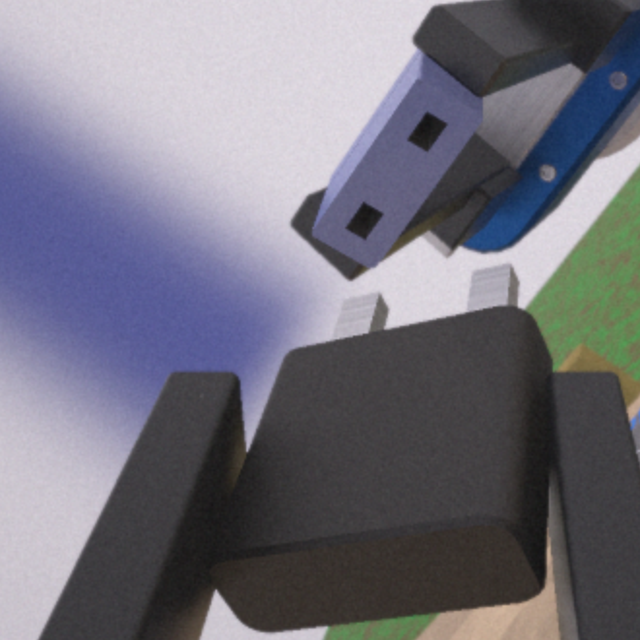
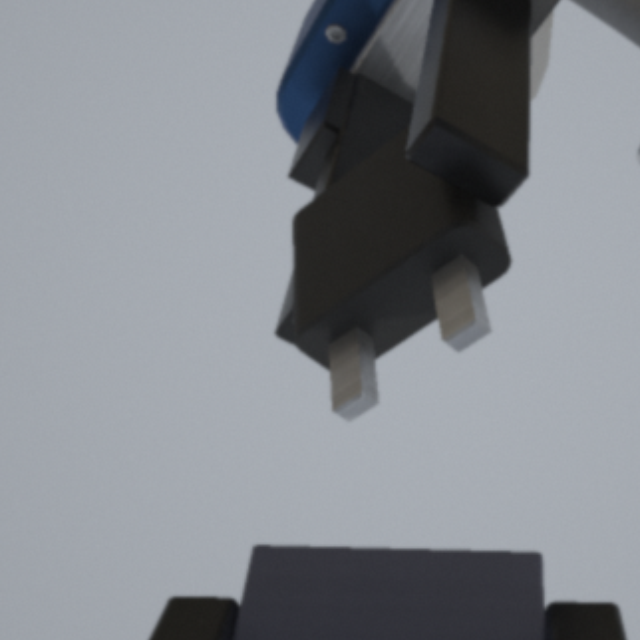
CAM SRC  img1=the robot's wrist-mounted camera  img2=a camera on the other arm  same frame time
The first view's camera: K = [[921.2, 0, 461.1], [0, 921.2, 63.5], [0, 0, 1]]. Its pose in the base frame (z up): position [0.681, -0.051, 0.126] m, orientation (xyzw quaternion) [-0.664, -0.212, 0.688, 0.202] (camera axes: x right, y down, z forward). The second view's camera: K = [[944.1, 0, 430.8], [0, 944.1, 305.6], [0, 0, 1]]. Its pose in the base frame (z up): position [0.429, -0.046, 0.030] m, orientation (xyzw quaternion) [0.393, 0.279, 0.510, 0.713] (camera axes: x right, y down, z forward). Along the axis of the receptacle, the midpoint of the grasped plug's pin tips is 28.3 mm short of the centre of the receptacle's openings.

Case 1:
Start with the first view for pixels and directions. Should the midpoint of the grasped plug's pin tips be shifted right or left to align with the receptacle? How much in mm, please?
9 mm left
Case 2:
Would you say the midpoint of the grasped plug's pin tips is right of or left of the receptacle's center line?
right
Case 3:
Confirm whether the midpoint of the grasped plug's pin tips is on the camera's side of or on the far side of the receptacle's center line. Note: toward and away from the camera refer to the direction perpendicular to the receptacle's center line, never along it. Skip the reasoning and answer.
far side
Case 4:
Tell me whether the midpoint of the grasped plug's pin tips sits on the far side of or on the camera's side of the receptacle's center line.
far side
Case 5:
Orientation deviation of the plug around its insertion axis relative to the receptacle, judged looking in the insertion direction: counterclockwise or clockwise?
clockwise
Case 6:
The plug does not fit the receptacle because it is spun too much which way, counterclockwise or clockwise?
clockwise
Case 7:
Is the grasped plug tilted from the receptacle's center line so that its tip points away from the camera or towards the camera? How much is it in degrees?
9° towards
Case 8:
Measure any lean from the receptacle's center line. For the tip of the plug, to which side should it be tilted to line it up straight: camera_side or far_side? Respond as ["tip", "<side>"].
["tip", "far_side"]
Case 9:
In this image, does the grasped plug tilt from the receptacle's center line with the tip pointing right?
yes
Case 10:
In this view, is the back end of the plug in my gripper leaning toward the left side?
Yes
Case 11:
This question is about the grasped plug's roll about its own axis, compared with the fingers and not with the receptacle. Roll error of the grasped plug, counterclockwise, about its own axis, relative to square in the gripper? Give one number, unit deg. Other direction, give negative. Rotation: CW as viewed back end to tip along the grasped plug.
+20
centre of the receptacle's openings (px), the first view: (395, 177)
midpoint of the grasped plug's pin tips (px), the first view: (430, 288)
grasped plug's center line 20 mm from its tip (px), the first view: (410, 386)
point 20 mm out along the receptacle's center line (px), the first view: (384, 232)
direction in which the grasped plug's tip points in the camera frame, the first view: [0.11, -0.46, 0.88]
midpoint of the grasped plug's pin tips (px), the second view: (409, 375)
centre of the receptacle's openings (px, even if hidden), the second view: (399, 576)
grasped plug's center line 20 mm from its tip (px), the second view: (398, 286)
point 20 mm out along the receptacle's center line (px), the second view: (409, 458)
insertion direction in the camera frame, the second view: [-0.05, 0.69, -0.72]
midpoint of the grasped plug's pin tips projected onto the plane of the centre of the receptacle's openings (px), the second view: (394, 538)
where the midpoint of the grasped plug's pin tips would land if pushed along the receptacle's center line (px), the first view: (438, 202)
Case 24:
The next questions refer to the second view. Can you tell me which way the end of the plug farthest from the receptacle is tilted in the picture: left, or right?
Left
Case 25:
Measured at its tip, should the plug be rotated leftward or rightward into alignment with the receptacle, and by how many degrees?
Leftward, 9°
